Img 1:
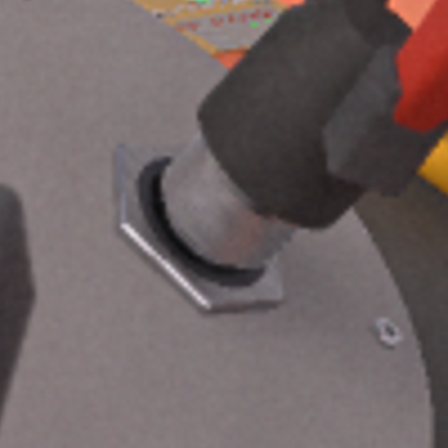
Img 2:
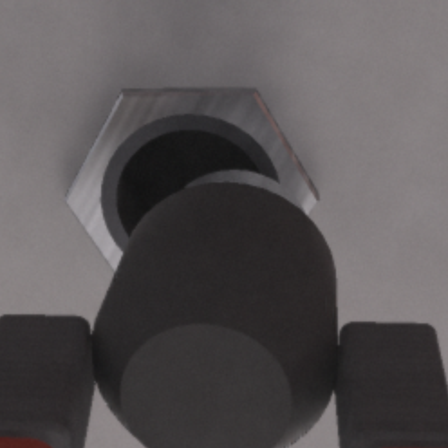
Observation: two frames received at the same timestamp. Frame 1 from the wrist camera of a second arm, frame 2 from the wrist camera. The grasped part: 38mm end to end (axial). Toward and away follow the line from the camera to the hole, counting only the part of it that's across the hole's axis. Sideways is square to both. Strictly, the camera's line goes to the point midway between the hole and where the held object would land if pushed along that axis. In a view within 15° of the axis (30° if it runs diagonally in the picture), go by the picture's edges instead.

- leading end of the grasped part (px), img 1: (204, 228)
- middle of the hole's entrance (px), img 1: (203, 221)
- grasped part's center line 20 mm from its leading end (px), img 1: (299, 129)
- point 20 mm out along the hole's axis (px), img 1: (295, 131)
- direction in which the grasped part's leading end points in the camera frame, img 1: [-0.64, 0.67, 0.38]
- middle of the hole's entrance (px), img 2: (190, 201)
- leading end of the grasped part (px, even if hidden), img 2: (237, 233)
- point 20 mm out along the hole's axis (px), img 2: (181, 271)
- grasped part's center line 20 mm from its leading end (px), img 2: (222, 308)
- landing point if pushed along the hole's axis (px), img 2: (237, 222)
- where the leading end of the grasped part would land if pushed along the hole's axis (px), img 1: (189, 243)
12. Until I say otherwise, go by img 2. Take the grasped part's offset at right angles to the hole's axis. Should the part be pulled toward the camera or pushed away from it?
pulled
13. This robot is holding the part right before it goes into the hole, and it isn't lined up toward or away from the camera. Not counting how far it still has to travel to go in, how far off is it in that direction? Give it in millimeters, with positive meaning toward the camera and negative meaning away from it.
-2 mm
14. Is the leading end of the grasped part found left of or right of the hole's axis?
right
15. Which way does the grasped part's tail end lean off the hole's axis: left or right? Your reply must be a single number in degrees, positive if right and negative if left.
-4
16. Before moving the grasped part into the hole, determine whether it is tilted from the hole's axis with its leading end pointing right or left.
right
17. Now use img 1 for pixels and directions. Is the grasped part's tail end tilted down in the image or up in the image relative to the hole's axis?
up
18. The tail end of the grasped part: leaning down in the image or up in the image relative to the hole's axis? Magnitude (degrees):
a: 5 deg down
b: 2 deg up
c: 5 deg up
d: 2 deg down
b
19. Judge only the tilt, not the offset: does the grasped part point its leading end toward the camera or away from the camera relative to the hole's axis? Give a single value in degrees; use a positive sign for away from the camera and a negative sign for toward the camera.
-3
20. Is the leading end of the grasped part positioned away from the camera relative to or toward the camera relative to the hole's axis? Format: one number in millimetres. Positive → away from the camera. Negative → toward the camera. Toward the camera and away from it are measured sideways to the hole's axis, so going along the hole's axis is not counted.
-6
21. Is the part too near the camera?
Yes
